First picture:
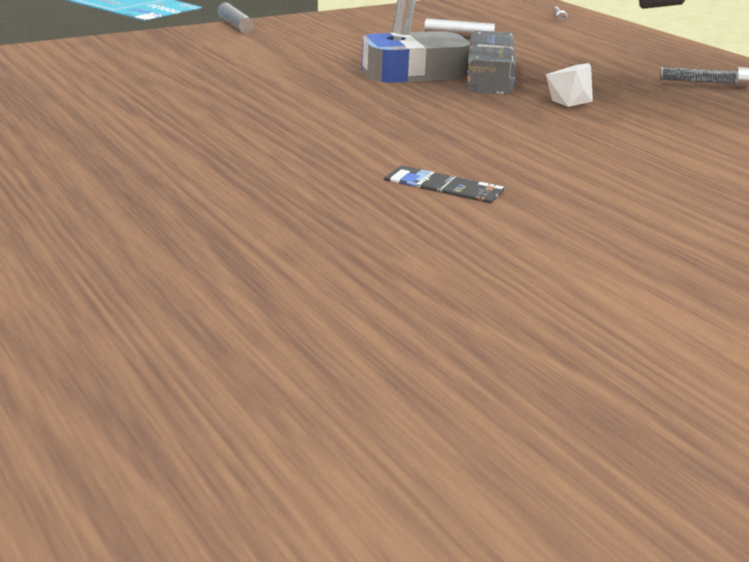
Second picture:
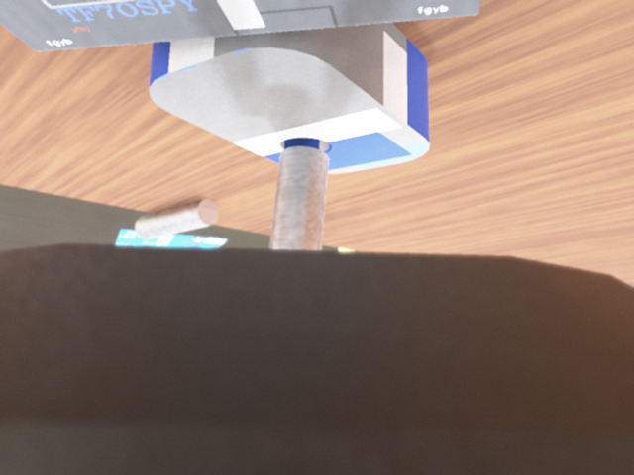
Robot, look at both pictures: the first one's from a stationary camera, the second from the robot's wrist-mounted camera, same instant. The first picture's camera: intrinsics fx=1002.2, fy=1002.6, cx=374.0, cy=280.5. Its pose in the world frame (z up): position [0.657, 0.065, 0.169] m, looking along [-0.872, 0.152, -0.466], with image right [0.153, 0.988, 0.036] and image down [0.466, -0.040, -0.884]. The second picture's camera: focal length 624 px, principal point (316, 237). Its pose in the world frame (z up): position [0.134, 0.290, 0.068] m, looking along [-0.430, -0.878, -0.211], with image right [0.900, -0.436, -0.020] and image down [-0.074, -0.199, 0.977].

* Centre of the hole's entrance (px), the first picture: (396, 38)
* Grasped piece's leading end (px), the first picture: (400, 32)
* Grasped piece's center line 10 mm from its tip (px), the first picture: (403, 15)
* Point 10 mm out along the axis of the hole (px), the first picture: (397, 21)
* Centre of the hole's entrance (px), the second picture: (304, 147)
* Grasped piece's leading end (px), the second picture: (304, 158)
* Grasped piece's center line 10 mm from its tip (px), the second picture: (300, 200)
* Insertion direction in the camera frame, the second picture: [0.02, -0.98, 0.21]
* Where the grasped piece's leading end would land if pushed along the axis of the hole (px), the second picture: (305, 143)
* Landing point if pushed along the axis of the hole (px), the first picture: (400, 38)
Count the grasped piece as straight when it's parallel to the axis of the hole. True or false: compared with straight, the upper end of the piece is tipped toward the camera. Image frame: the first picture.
False
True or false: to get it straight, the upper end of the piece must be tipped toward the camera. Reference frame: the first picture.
True
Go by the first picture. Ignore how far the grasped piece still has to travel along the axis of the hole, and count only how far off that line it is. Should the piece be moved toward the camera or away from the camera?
away from the camera
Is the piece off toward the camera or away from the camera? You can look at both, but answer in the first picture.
toward the camera
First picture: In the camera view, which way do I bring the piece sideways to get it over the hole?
To the left
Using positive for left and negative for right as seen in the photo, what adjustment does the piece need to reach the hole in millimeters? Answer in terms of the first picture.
+2.4 mm
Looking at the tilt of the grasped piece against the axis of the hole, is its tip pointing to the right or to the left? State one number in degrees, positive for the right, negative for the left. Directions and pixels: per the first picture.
-7
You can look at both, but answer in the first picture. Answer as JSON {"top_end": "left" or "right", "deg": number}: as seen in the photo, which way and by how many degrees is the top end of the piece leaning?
{"top_end": "right", "deg": 7}
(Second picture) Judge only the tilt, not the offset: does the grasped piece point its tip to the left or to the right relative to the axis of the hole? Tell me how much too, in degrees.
4 degrees right
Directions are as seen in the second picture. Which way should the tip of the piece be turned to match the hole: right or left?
Left
